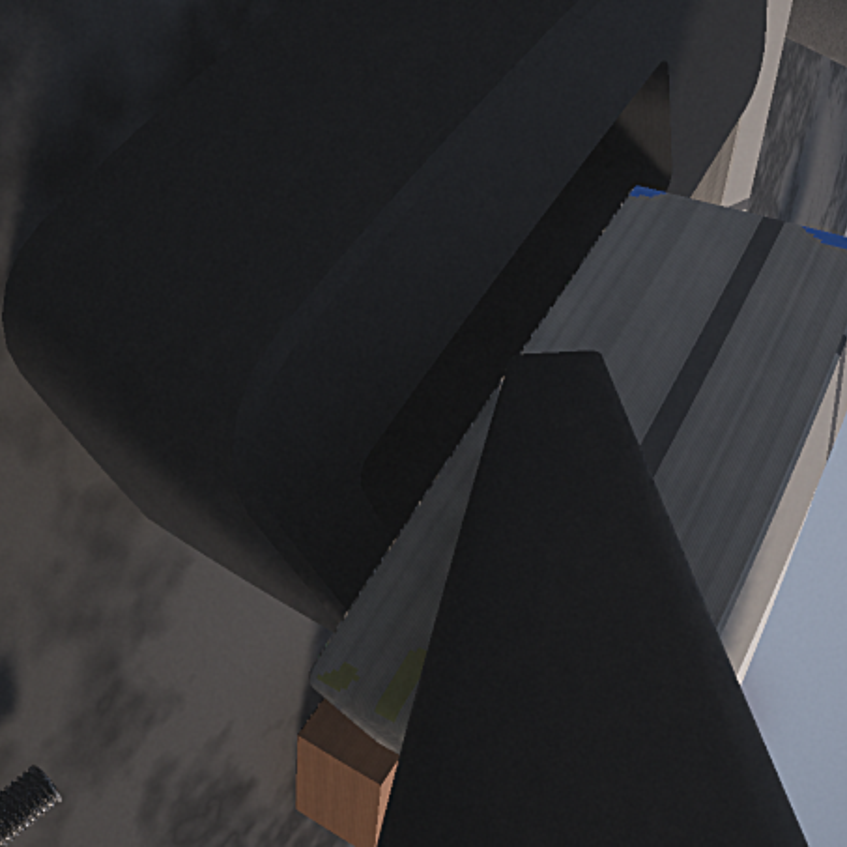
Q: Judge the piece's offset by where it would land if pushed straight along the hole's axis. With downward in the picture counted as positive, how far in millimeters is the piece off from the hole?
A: +13 mm

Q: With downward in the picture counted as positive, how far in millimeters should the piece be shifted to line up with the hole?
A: -13 mm

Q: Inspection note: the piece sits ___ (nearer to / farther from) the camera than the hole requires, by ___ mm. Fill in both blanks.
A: Nearer to, 4 mm

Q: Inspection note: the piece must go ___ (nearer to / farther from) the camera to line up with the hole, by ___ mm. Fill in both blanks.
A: Farther from, 4 mm

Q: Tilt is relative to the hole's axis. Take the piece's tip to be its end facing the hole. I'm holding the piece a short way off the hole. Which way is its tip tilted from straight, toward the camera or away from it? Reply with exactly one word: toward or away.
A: away

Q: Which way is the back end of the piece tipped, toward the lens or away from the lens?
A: Toward the lens
